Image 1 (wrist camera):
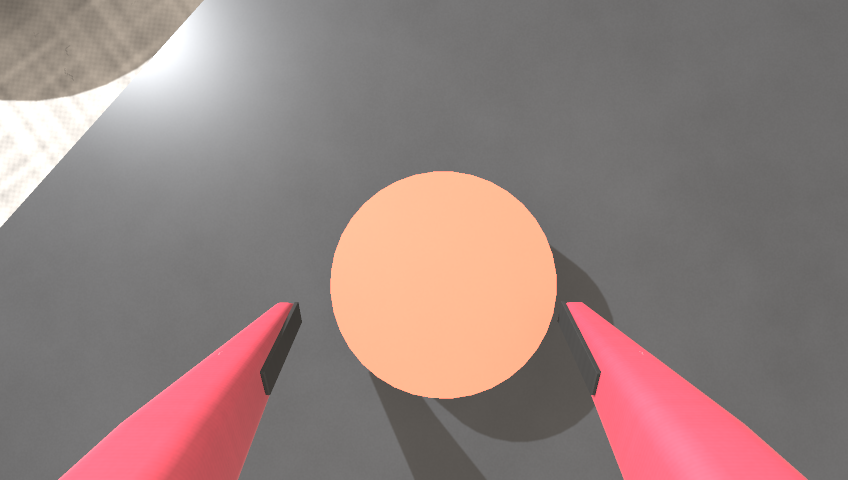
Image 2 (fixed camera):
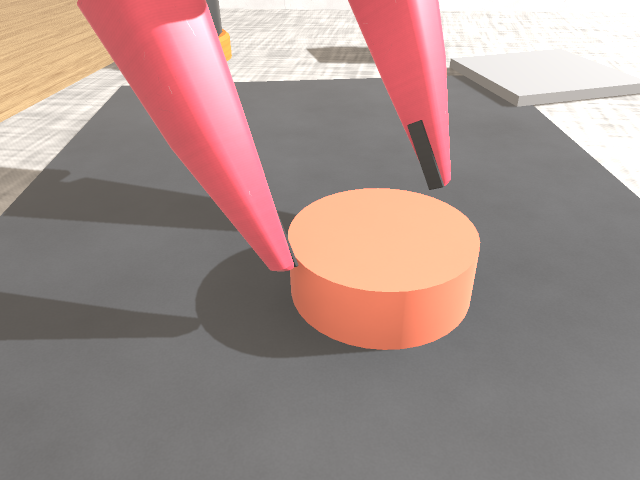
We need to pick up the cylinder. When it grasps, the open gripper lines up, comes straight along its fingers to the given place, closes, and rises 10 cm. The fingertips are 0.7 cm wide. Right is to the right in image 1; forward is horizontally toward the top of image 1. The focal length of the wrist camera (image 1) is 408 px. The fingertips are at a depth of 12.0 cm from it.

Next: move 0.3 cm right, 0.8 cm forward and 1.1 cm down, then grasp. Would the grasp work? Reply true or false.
true

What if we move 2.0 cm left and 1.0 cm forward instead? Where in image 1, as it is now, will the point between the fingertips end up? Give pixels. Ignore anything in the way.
(361, 275)
